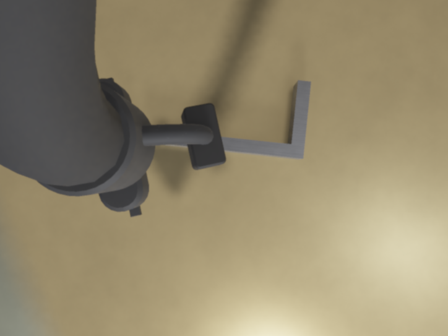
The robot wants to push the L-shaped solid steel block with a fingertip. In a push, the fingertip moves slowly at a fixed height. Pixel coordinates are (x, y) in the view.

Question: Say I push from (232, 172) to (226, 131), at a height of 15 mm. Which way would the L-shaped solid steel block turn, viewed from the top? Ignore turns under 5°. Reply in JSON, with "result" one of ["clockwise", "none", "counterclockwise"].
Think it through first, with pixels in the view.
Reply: In the view, it goes mostly up.
The center of mass is at (249, 135).
The push's line passes left of the center of mass.
Pushing up, left of the center of mass, turns it clockwise.
Answer: {"result": "clockwise"}
